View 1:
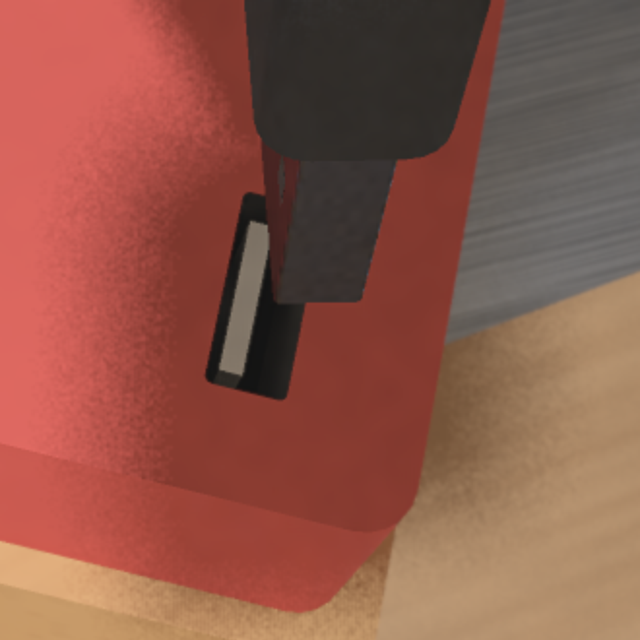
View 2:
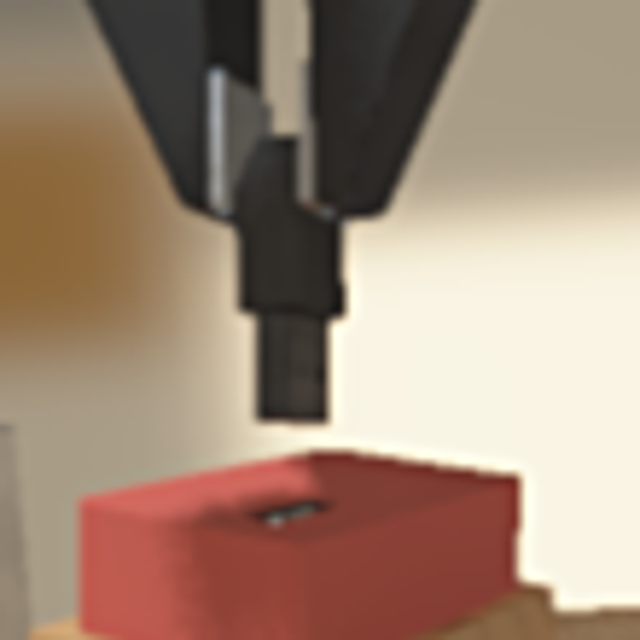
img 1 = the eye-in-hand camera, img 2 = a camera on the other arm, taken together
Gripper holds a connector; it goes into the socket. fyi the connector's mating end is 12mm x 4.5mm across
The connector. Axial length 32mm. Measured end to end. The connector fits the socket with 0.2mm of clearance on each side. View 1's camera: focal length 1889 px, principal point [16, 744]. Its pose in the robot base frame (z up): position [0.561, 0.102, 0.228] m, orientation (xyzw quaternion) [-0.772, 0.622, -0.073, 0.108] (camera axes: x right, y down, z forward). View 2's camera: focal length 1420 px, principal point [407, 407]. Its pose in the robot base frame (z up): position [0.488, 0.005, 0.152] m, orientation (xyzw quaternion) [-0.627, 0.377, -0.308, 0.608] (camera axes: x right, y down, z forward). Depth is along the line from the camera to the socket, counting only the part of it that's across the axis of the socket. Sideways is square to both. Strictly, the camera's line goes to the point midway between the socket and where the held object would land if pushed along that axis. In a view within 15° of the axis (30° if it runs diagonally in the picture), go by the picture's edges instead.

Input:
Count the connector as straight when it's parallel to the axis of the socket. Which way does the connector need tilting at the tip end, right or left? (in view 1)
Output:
Left

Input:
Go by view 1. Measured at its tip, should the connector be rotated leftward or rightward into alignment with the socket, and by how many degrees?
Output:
Leftward, 10°

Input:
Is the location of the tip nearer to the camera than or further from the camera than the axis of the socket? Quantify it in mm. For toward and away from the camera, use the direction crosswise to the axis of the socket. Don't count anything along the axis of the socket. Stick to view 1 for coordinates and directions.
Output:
0 mm

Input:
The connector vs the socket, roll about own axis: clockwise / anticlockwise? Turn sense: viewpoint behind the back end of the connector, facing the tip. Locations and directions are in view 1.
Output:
Anticlockwise

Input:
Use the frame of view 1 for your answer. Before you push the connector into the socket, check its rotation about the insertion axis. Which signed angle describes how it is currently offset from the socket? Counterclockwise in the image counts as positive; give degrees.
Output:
+13°

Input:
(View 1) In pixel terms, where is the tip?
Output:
[308, 209]

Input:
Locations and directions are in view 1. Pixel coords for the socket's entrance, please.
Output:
[264, 294]

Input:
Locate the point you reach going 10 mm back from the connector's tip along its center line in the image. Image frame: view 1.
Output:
[336, 71]

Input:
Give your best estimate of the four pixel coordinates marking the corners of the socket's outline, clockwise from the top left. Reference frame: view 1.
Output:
[244, 190], [324, 210], [286, 402], [203, 381]

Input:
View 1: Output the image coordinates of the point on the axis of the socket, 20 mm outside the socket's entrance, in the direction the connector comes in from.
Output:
[364, 98]

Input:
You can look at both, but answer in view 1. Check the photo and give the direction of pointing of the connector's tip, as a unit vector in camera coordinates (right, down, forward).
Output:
[0.01, 0.39, 0.92]

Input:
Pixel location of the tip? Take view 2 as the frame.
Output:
[294, 424]

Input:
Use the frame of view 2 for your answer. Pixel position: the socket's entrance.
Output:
[292, 510]

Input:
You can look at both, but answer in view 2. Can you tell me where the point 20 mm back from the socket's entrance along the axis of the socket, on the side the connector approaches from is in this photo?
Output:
[297, 333]

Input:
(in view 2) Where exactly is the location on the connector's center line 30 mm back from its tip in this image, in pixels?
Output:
[291, 159]

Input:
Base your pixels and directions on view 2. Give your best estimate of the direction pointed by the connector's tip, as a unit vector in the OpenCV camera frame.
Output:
[0.02, 1.00, -0.06]

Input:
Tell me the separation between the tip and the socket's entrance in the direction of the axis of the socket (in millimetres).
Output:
10 mm

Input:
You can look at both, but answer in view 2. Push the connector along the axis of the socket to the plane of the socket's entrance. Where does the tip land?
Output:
[291, 511]

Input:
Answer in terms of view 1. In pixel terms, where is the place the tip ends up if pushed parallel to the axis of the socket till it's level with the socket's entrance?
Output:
[264, 296]
